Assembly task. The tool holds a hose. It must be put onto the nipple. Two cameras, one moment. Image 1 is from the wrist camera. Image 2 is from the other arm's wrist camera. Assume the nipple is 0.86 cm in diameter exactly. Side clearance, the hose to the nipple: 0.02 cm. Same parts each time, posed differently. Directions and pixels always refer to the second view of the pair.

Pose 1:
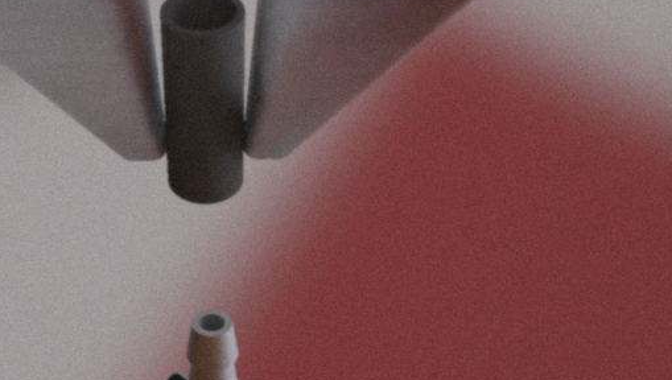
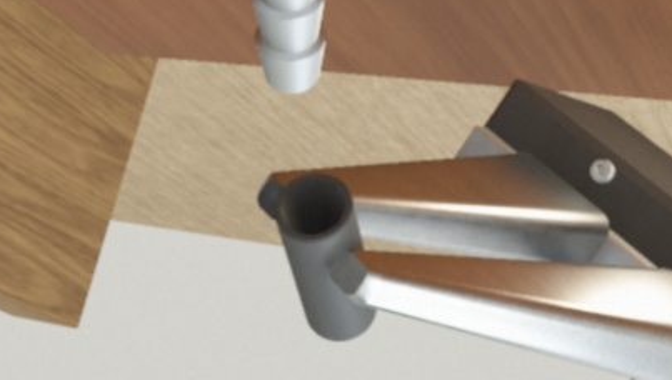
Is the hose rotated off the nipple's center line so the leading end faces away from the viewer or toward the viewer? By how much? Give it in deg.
Toward, 6 degrees

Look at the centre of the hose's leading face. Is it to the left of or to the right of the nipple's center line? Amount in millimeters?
Right, 2.0 mm
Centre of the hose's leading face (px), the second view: [313, 206]
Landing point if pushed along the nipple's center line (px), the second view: [307, 58]
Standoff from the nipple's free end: 29.9 mm

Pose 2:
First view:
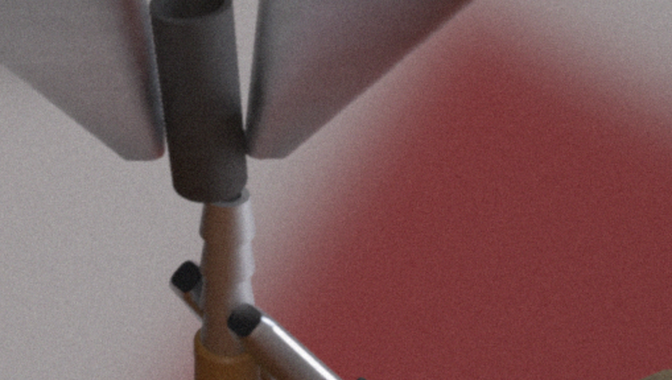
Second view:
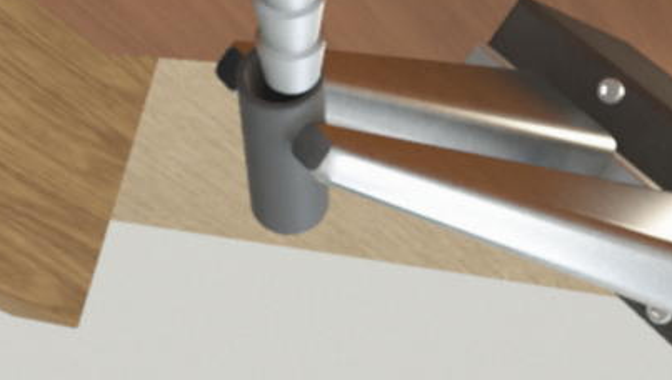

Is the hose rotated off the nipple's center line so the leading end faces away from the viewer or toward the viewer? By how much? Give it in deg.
Toward, 6 degrees

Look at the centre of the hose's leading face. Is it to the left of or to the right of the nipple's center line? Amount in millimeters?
Left, 1.5 mm
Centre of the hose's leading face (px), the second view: [280, 74]
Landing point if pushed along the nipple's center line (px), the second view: [279, 61]
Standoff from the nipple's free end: 2.4 mm

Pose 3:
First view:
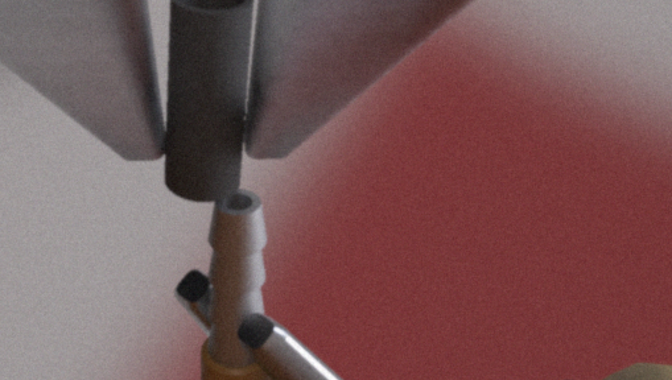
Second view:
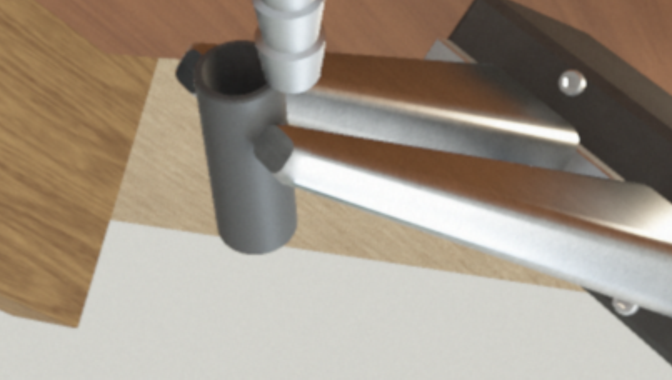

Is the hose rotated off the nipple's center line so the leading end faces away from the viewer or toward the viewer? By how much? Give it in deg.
Away, 2 degrees

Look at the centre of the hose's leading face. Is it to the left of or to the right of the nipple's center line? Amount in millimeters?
Left, 6.7 mm
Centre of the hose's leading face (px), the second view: [237, 69]
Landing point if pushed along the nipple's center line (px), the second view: [237, 67]
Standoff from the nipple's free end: 0.4 mm

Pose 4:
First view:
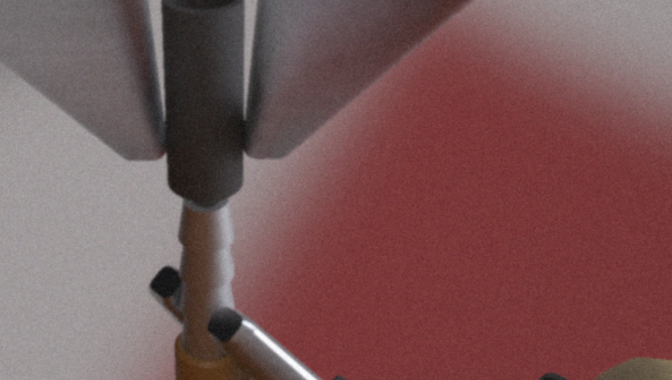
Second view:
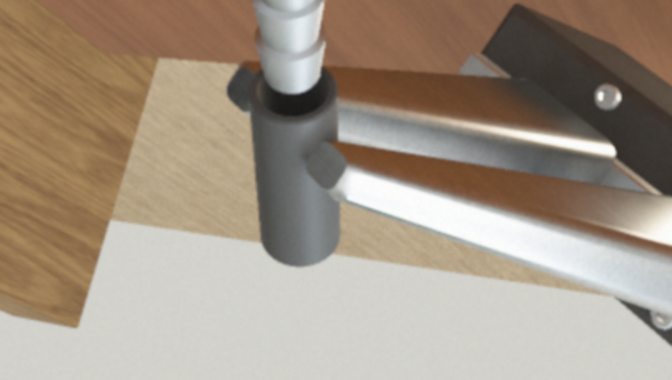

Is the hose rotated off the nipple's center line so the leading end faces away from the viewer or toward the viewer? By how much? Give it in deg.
0 degrees

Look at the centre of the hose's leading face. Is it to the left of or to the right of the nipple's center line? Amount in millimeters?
0.0 mm
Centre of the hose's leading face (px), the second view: [292, 89]
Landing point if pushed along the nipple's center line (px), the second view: [292, 72]
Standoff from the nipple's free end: 3.0 mm

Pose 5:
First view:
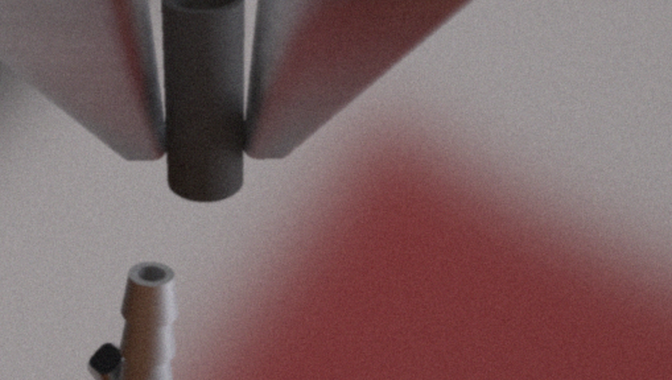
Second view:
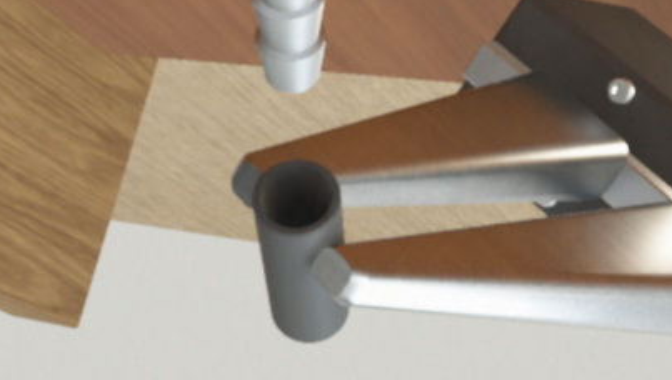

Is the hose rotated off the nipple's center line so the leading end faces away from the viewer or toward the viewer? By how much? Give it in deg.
Toward, 7 degrees
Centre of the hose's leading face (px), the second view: [296, 196]
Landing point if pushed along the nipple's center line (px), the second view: [292, 129]
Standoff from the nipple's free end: 12.7 mm

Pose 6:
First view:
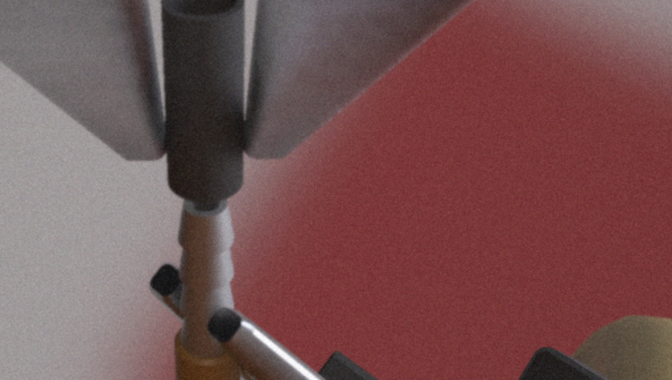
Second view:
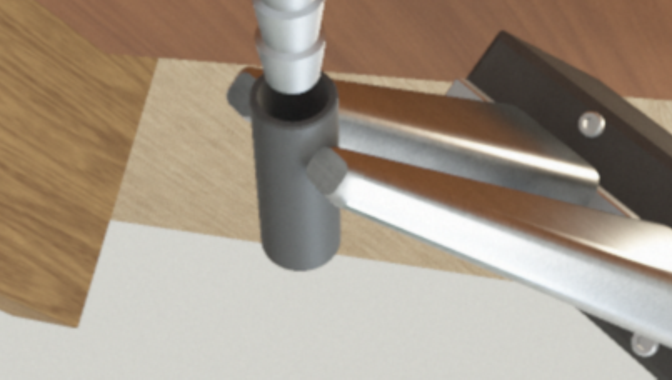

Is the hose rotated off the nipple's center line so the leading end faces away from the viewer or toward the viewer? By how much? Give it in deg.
0 degrees

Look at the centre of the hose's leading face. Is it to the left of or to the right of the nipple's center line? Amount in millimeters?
0.0 mm
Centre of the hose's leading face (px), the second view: [293, 94]
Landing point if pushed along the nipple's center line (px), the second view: [292, 73]
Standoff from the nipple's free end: 4.0 mm
